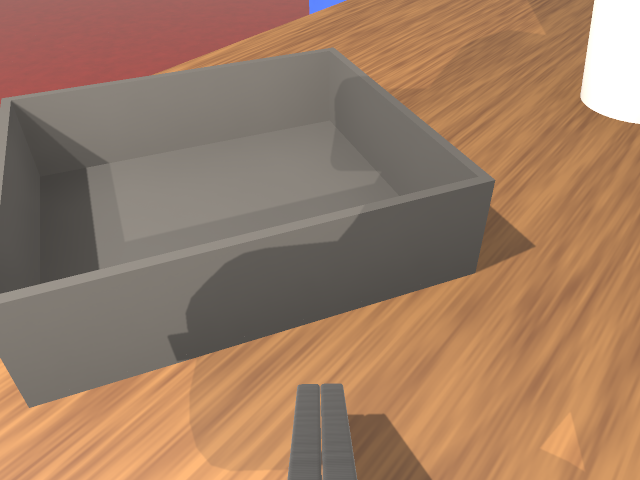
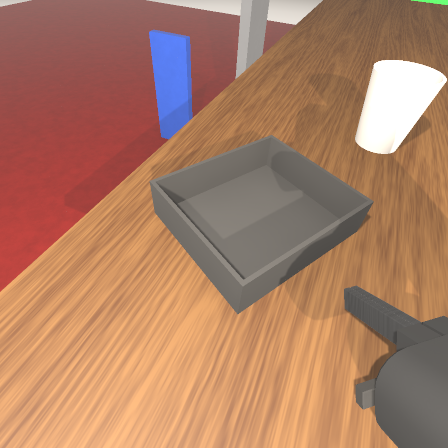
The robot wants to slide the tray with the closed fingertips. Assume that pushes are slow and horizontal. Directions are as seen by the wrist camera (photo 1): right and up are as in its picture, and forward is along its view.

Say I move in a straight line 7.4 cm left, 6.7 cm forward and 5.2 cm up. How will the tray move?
It slides, and turns clockwise by about 25° (seen from above).

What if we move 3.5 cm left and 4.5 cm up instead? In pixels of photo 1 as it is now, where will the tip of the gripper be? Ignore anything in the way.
(189, 245)

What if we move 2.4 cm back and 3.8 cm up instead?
(321, 281)

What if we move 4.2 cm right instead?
(477, 416)

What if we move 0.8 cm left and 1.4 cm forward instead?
(294, 401)
